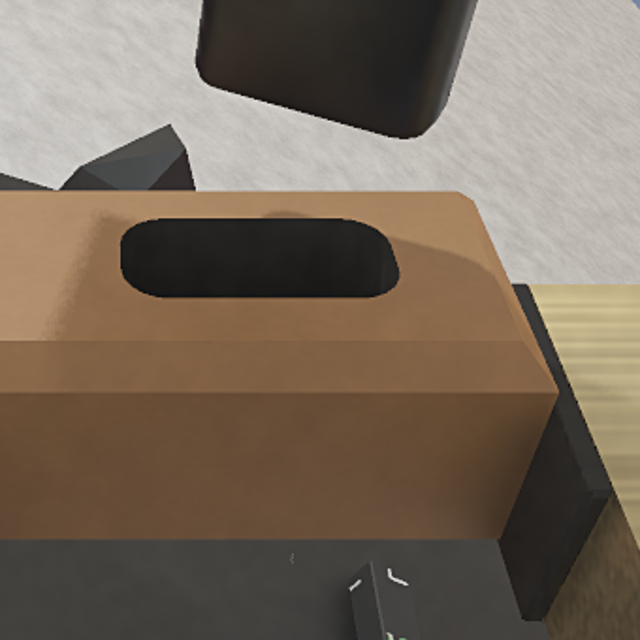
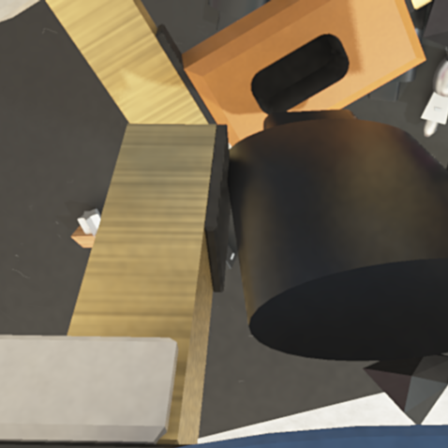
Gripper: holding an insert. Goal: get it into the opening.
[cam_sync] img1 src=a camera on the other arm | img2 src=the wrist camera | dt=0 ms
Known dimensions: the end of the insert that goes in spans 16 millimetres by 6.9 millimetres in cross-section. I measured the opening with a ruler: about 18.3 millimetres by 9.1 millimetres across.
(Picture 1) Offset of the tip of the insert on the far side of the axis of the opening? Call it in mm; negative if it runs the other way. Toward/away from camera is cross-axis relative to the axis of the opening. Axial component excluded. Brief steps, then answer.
Picture 1: tip at (317, 91), opening at (257, 256)
Picture 2: tip at (308, 128), opening at (300, 75)
Let g be the gap along the axis, d the offset away from picture 1's camera, and s the offset to the right in picture 1
s ≈ 2.3 mm
In picture 1 it looks 10.9 mm out along the axis: 0.82 g + 0.57 d - 0.01 s = 10.9
In picture 2 it looks 7.3 mm out along the axis: 0.31 g + 0.84 d - 0.45 s = 7.3
Solving: g = 8.6 mm, d = 6.7 mm
Answer: 6.7
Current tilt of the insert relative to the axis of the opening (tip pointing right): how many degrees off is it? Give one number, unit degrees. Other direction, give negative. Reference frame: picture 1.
-3
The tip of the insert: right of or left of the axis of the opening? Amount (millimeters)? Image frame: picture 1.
Right, 2.3 mm
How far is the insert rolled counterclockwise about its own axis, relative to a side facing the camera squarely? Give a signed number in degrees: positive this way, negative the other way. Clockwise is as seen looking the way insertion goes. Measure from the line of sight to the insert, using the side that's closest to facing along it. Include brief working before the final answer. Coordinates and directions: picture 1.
Across its tip, its midline runs from (209, 61) to (431, 122)
Square to the camera, that would run from (201, 72) to (435, 110)
So it's rolled about 13° clockwise
Answer: -13
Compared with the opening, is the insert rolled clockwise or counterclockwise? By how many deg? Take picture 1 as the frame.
Clockwise, 27°
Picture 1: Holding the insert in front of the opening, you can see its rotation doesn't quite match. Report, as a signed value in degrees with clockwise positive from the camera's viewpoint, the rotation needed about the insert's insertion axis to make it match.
-27 degrees
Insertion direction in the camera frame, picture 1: [0.00, 0.71, 0.71]
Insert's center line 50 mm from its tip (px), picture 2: (407, 304)
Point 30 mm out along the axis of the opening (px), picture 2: (349, 126)
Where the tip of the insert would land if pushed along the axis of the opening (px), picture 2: (297, 114)
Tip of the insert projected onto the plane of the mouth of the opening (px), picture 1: (298, 205)
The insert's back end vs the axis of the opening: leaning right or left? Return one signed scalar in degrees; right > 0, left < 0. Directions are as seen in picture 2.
-2
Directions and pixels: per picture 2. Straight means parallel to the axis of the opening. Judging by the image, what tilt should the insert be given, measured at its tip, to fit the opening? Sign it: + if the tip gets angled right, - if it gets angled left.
-2°
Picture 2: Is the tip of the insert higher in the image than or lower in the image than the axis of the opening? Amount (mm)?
Lower, 7.1 mm
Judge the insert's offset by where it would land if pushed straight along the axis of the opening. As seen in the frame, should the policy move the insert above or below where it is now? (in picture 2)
Above
